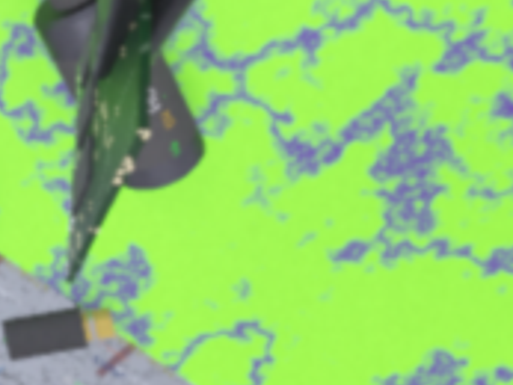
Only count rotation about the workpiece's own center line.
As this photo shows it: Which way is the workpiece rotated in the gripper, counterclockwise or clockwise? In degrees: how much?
clockwise, 5.7°

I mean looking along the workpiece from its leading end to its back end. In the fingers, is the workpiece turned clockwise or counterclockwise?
counterclockwise
